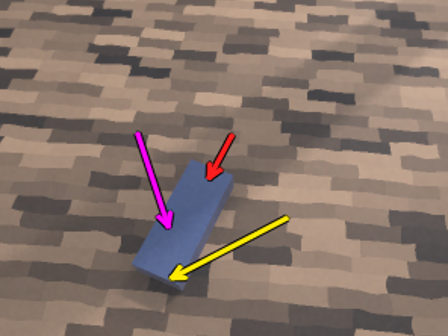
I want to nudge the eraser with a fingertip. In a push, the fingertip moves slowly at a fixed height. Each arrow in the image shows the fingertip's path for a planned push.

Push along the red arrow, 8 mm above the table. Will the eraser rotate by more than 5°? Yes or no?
No
